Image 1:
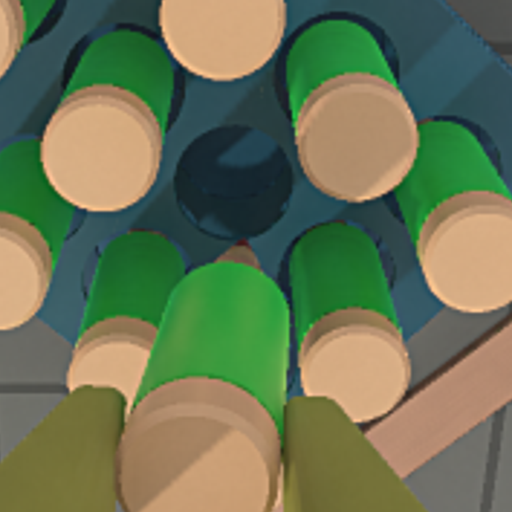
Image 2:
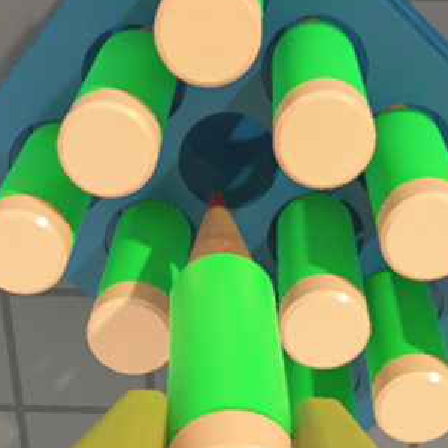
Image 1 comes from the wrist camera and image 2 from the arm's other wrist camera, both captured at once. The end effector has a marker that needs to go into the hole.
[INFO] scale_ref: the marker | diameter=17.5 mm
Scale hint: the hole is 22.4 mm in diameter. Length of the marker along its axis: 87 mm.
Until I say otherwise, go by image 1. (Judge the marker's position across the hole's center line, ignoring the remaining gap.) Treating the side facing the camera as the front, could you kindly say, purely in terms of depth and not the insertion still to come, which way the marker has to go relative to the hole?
Toward the front
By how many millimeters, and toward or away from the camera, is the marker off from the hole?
2.3 mm away from the camera.
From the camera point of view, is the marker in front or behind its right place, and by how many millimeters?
Behind, 2.3 mm
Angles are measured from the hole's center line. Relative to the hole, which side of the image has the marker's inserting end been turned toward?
Right
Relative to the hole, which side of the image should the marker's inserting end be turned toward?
Left
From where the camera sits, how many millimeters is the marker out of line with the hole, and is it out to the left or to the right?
1.6 mm, to the right
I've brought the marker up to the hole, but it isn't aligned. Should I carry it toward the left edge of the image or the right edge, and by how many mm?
The left edge, 1.6 mm
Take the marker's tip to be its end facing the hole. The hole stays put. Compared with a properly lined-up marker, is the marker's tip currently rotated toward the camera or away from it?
The tip is rotated 4° away from the camera.
